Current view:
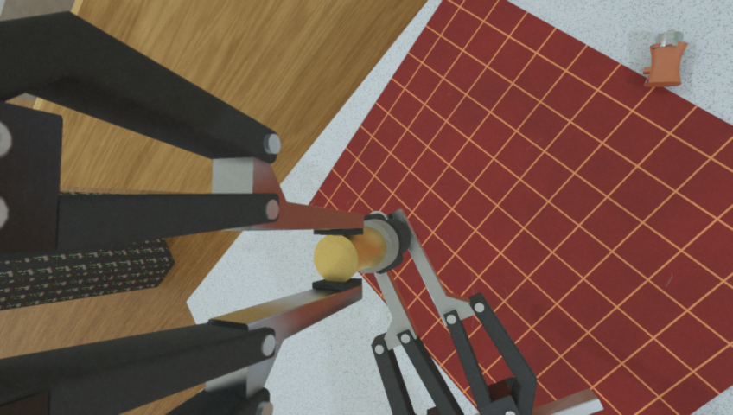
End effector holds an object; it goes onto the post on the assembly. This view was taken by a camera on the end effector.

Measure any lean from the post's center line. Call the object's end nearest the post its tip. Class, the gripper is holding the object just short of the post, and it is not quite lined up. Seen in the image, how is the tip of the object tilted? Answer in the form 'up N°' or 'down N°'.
up 10°
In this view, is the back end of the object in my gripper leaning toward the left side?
Yes
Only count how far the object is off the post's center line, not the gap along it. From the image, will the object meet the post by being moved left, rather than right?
Yes
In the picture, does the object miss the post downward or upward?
It misses downward in the picture.
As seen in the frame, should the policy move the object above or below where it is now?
Above
